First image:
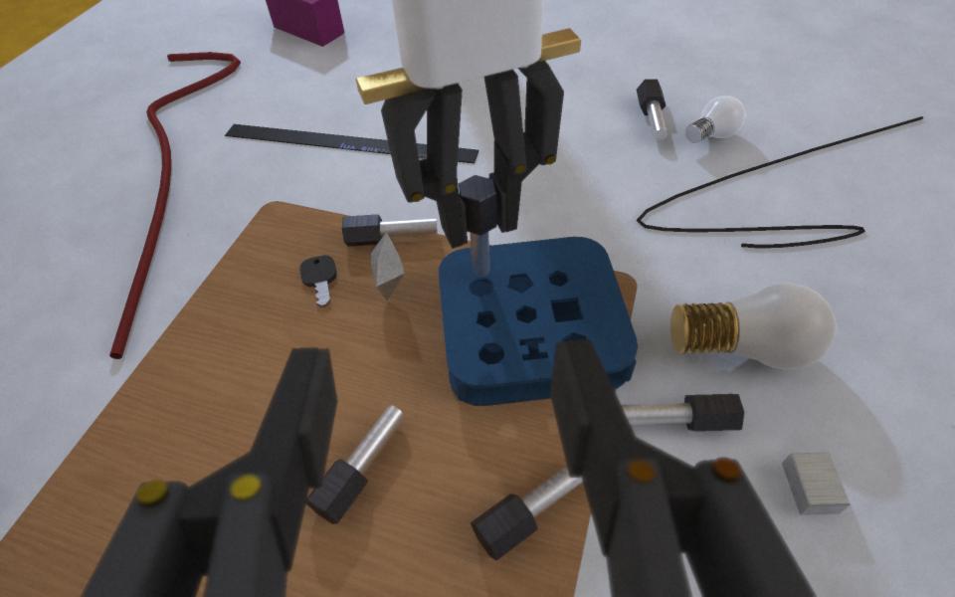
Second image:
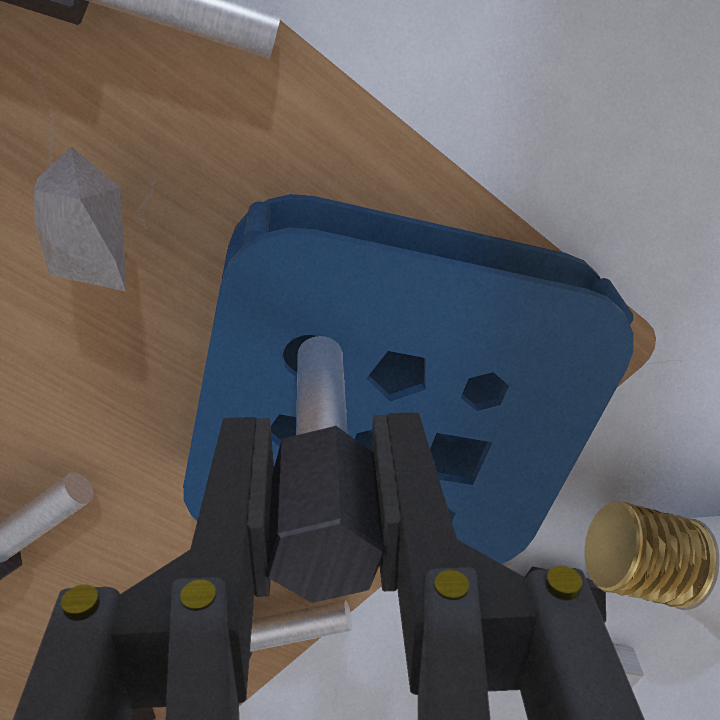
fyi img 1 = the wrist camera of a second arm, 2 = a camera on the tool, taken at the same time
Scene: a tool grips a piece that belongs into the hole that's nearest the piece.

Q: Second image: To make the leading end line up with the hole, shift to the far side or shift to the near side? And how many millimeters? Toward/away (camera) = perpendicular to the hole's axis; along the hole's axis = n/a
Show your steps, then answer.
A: The second image: leading end at (320, 355), hole at (309, 359)
The first image: leading end at (481, 269), hole at (481, 286)
Let g be the gap along the axis, d the offset away from the second image's camera, and s the offset to the right in the second image
s ≈ 2.3 mm
In the second image it looks -0.9 mm out along the axis: 0.56 g + 0.83 d - 0.01 s = -0.9
In the first image it looks 9.5 mm out along the axis: 0.64 g - 0.73 d + 0.24 s = 9.5
Solving: g = 7.2 mm, d = -5.9 mm
=> 5.9 mm to the far side

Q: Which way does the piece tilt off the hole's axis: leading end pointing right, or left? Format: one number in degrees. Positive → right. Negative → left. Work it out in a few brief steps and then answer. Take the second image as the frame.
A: Leading end at (320, 355)
50 mm back along its center line: (324, 526)
If it were straight, that would be at (324, 526)
The difference has a component of 0.0 px left
At about 6.17 px/mm, that's 0.0 / 6.17 = 0.0 mm
Its tail end leans asin(0.0 / 50) = 0° that way
=> 0
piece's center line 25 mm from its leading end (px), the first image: (479, 237)
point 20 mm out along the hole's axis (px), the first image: (480, 262)
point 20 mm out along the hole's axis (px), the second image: (309, 413)
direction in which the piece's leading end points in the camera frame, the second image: [-0.06, -0.56, 0.82]
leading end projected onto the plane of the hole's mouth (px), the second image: (319, 337)
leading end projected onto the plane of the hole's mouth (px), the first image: (481, 278)

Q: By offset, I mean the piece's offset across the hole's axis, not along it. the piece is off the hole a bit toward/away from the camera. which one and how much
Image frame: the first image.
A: away, 6.4 mm

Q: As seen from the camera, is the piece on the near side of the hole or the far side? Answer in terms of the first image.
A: far

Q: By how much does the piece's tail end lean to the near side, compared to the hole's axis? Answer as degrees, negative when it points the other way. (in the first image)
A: 0
